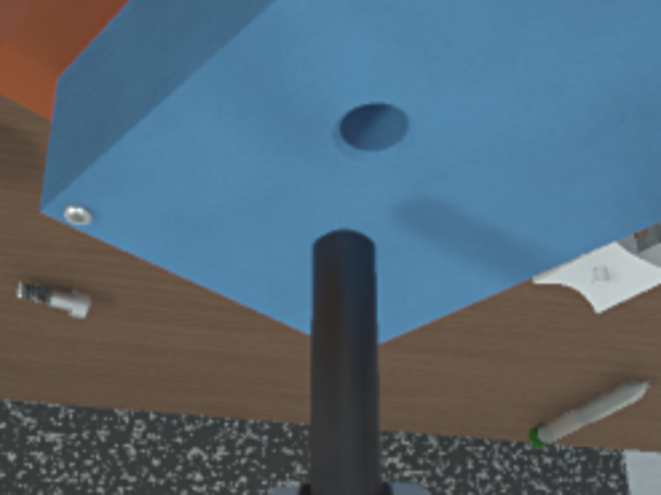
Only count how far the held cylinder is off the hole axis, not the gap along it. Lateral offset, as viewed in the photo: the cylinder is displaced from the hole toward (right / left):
Left
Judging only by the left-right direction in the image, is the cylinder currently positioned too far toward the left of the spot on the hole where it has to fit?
Yes
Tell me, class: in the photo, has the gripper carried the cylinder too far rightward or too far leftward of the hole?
It has carried it too far leftward.
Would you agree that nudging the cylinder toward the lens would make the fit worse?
No
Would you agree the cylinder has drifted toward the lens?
No
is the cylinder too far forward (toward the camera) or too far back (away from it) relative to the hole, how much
too far back, 10.5 mm
